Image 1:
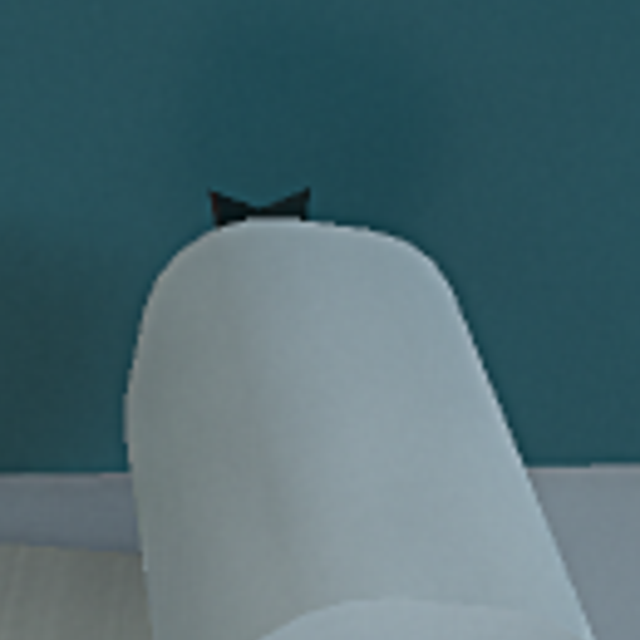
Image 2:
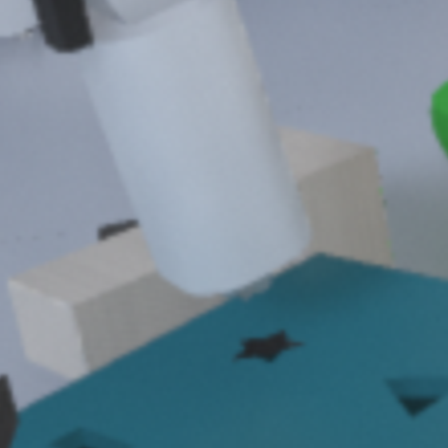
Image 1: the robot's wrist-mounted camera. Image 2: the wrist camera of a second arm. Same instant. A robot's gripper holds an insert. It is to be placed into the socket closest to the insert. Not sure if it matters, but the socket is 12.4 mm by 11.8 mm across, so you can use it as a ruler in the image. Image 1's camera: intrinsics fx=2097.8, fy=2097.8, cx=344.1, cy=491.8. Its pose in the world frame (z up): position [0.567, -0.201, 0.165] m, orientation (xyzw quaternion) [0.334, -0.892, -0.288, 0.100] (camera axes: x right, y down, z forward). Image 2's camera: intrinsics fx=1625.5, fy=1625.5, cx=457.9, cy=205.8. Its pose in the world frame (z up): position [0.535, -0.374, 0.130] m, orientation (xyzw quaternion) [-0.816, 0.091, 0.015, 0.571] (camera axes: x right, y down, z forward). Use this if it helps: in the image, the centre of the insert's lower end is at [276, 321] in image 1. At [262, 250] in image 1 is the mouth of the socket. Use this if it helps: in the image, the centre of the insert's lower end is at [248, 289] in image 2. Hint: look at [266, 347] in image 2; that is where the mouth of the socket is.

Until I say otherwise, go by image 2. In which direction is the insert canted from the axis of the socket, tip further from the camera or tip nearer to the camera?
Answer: further
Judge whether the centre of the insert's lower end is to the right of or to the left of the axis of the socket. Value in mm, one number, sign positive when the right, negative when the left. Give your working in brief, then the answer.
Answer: Tip at [248, 289], socket at [266, 347]
Gap along the axis ≈ 10.7 mm
Pushed straight in, it lands at [259, 350]
Its miss has a component of 7.4 px to the left
Scale that way ≈ 6.35 px/mm
Offset = 7.4 / 6.35 = 1.2 mm
Final answer: -1.2
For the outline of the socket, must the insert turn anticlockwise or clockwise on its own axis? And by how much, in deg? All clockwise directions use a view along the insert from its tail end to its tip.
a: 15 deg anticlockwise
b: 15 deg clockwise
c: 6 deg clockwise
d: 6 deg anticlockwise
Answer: a
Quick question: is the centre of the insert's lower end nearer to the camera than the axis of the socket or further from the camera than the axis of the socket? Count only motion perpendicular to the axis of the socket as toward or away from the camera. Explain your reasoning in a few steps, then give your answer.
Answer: Image 2: tip at [248, 289], socket at [266, 347]
Image 1: tip at [276, 321], socket at [262, 250]
Let g be the gap along the axis, d the offset away from image 2's camera, and s the offset to the right in image 2
s ≈ -1.2 mm
In image 2 it looks 9.4 mm out along the axis: 0.91 g + 0.41 d = 9.4
In image 1 it looks 5.0 mm out along the axis: 0.49 g + 0.75 d - 0.46 s = 5.0
Solving: g = 10.9 mm, d = -1.2 mm
Final answer: nearer
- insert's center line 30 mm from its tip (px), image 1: [342, 568]
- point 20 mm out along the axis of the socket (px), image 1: [249, 390]
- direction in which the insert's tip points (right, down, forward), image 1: [-0.16, -0.57, 0.81]
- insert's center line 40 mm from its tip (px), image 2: [166, 60]
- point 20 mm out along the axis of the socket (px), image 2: [244, 231]
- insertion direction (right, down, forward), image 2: [0.13, 0.93, 0.35]
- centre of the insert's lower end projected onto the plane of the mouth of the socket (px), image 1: [282, 249]
